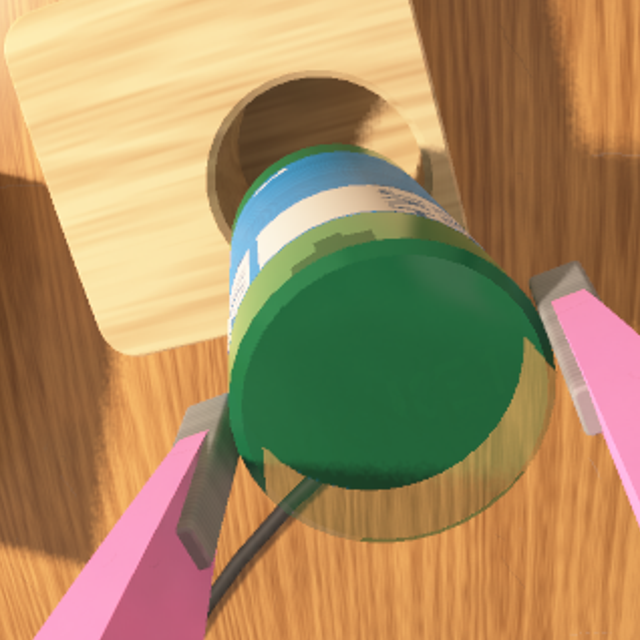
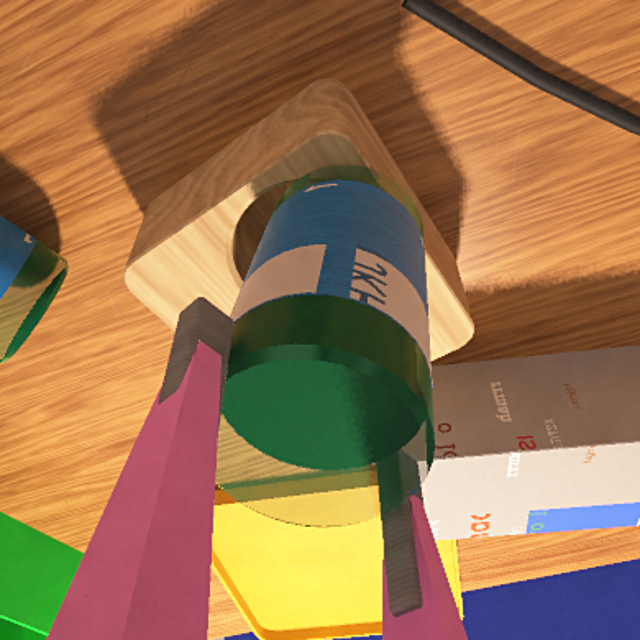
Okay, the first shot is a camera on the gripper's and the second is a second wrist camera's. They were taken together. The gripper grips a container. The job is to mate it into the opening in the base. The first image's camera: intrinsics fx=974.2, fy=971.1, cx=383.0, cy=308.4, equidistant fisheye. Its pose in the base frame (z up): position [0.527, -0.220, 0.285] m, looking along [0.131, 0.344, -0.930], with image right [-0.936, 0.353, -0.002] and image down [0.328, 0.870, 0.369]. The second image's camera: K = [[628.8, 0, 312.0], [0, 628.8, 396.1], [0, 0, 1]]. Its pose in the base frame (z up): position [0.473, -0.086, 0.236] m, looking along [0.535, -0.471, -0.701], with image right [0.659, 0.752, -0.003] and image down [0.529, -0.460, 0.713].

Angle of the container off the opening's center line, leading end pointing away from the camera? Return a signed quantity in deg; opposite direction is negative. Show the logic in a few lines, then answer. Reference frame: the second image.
Leading end at (345, 240)
50 mm back along its center line: (332, 318)
If it were straight, that would be at (351, 335)
The difference has a component of 16.5 px towards the camera
At about 2.79 px/mm, that's 16.5 / 2.79 = 5.9 mm
Its rear end leans asin(5.9 / 50) = 7° that way, so its leading end points away from the camera
So: 7
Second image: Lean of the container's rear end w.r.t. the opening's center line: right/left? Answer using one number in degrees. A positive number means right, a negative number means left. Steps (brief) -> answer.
Leading end at (345, 240)
50 mm back along its center line: (332, 318)
If it were straight, that would be at (351, 335)
The difference has a component of 19.2 px left
At about 3.58 px/mm, that's 19.2 / 3.58 = 5.4 mm
Its rear end leans asin(5.4 / 50) = 6° that way, so its leading end points right
So: -6
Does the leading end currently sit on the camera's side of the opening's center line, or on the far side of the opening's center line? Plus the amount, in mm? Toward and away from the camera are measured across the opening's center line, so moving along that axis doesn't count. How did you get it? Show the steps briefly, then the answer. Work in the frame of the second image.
The second image: leading end at (345, 240), opening at (308, 256)
The first image: leading end at (333, 243), opening at (318, 182)
Let g be the gap along the axis, d the offset away from the second image's camera, and s the offset to the right in the second image
s ≈ 13.1 mm
In the second image it looks -5.4 mm out along the axis: 0.54 g + 0.84 d - 0.04 s = -5.4
In the first image it looks 7.7 mm across the axis (right is positive): -1.0 d - 0.05 s = 7.7
Solving: g = 4.0 mm, d = -8.4 mm
So: Camera's side, 8.4 mm
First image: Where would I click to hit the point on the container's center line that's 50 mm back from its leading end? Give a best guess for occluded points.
(356, 302)
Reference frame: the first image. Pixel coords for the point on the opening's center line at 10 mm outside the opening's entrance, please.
(315, 192)
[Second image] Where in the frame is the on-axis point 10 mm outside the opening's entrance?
(307, 272)
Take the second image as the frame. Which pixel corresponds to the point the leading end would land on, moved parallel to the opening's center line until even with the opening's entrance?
(345, 234)
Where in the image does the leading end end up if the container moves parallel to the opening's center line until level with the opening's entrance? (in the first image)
(334, 239)
